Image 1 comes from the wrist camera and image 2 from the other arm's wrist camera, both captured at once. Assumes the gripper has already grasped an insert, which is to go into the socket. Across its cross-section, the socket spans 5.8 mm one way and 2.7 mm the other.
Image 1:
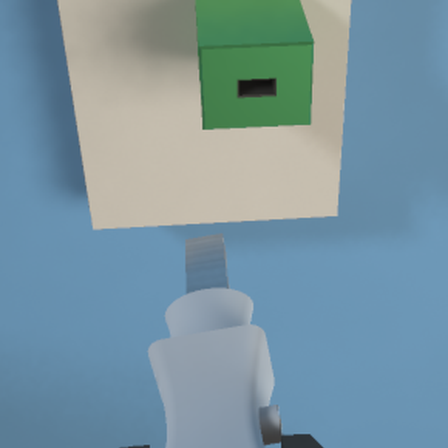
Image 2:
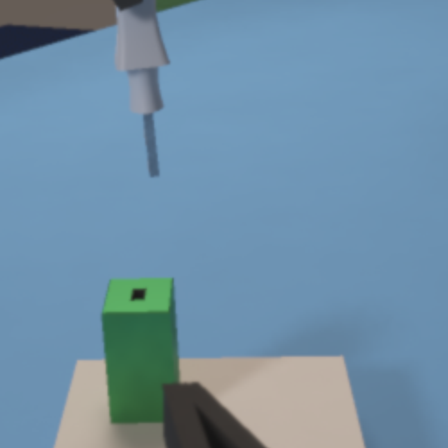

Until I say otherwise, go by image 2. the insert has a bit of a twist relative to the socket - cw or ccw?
ccw
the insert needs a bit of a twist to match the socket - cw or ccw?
cw
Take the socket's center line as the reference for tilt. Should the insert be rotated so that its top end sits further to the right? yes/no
yes
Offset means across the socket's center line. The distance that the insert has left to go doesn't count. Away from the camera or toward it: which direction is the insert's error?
Toward the camera.
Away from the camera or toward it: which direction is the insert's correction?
Away from the camera.
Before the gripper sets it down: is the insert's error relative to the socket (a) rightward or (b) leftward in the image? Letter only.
a
